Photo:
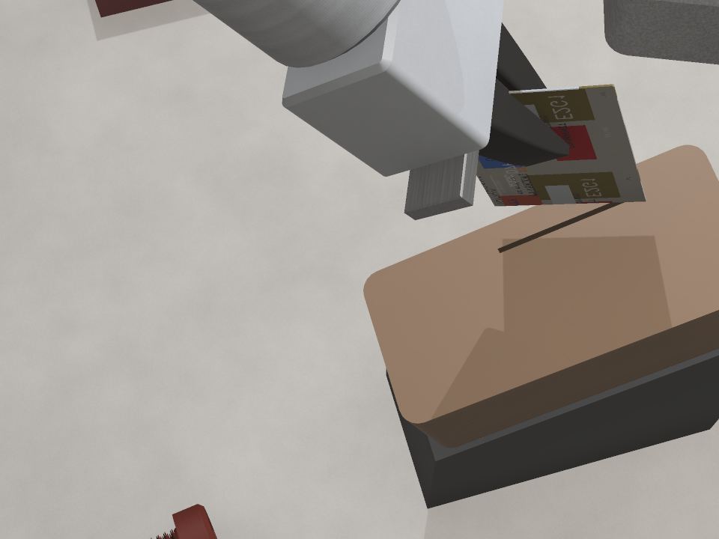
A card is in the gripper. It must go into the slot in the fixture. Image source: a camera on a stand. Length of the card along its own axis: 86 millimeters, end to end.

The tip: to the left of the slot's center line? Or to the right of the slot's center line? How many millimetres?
3.1 mm right

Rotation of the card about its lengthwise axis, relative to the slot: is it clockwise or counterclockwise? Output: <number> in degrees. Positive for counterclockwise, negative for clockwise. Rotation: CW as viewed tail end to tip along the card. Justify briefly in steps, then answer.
Across its tip, its midline runs from (498, 205) to (642, 200)
Matched to the slot, that would run from (502, 230) to (637, 175)
So it's rolled about 23° clockwise
Final answer: -23

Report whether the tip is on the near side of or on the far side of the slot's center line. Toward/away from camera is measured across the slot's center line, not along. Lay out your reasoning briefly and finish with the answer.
Tip at (568, 203), slot at (568, 222)
Gap along the axis ≈ 12.0 mm
Pushed straight in, it lands at (574, 215)
Its miss has a component of 4.0 px to the far side
Scale that way ≈ 2.49 px/mm
Offset = 4.0 / 2.49 = 1.6 mm
Final answer: far side

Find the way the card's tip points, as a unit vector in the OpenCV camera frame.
[0.33, 0.33, 0.89]

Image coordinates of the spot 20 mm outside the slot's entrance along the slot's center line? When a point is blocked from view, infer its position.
(558, 201)

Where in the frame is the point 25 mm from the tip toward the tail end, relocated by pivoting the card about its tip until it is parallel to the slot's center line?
(556, 175)
